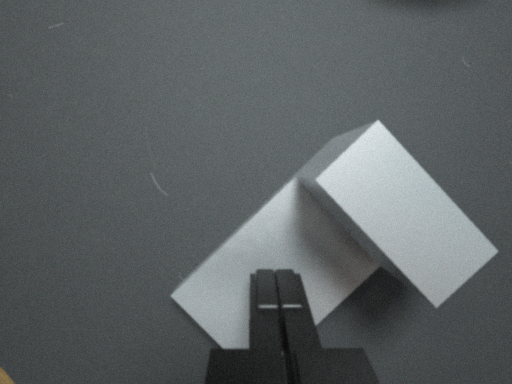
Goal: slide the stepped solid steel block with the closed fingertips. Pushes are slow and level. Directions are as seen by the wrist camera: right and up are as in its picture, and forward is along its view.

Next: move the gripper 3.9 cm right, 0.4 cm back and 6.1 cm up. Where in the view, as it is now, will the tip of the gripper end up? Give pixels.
(362, 153)

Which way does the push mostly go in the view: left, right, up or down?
up

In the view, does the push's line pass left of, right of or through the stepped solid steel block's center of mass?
Left of it

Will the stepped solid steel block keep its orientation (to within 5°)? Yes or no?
No
